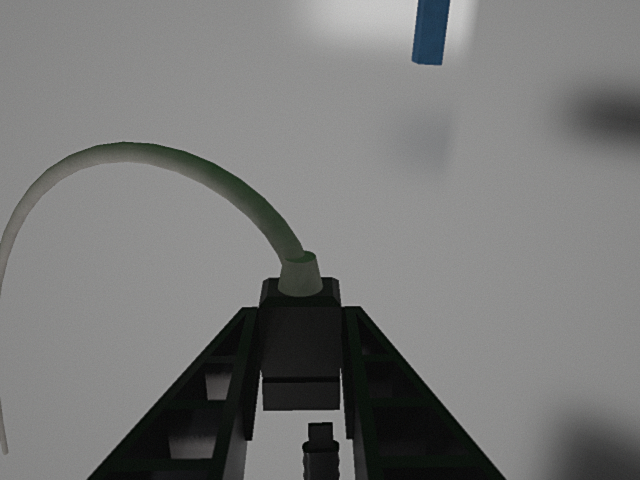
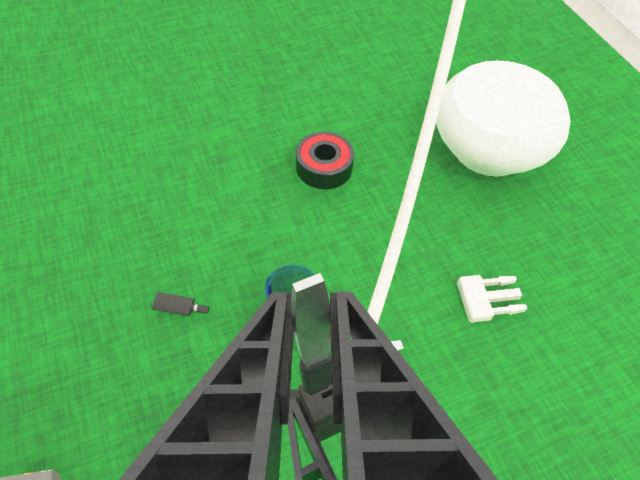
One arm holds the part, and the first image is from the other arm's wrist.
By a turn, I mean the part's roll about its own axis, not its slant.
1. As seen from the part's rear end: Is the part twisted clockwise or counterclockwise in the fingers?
counterclockwise
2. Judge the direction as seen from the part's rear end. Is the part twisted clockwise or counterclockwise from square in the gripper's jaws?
counterclockwise
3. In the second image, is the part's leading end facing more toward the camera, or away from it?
away
